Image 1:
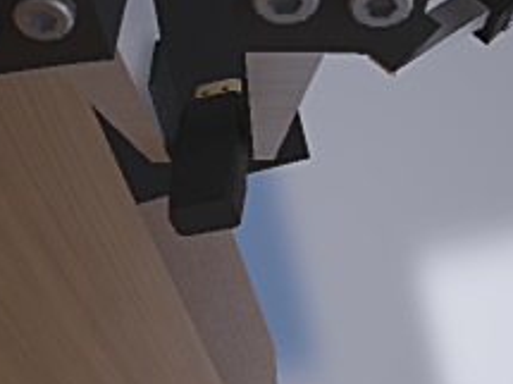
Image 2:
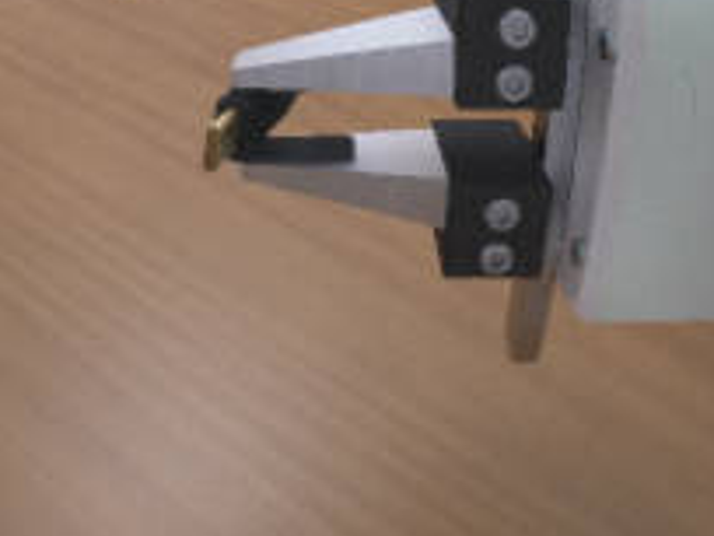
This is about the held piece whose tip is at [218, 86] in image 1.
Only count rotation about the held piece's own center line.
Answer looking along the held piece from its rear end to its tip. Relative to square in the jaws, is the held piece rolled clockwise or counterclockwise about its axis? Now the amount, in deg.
counterclockwise, 13°

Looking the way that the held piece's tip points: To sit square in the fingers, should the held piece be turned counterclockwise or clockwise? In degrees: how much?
clockwise, 13°

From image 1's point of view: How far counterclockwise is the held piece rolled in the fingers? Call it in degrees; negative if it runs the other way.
13
